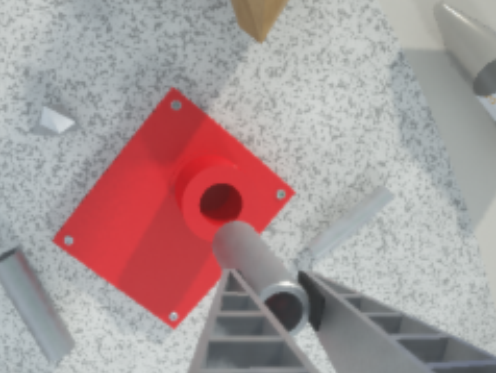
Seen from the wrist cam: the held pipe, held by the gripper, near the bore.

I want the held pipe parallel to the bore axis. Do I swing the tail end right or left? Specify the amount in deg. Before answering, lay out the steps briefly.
Leading end at (235, 244)
50 mm back along its center line: (276, 306)
If it were straight, that would be at (276, 306)
The difference has a component of 0.0 px right
At about 3.67 px/mm, that's 0.0 / 3.67 = 0.0 mm
Its tail end leans asin(0.0 / 50) = 0° that way
Answer: 0 deg
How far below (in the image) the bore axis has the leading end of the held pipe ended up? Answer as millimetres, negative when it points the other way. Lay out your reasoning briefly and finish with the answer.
Leading end at (235, 244), bore at (221, 204)
Gap along the axis ≈ 29.9 mm
Pushed straight in, it lands at (219, 220)
Its miss has a component of 15.9 px down in the image
Scale that way ≈ 2.48 px/mm
Offset = 15.9 / 2.48 = 6.4 mm
Answer: 6.4
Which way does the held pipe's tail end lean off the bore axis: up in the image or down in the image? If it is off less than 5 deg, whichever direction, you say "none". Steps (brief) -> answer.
Leading end at (235, 244)
50 mm back along its center line: (276, 306)
If it were straight, that would be at (276, 306)
The difference has a component of 0.0 px down in the image
At about 3.59 px/mm, that's 0.0 / 3.59 = 0.0 mm
Its tail end leans asin(0.0 / 50) = 0° that way
Answer: none
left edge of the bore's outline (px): (199, 204)
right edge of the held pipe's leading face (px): (258, 245)
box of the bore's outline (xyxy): [199, 182, 242, 226]
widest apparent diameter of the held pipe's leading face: 48 px
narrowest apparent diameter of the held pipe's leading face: 45 px
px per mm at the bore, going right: 2.5
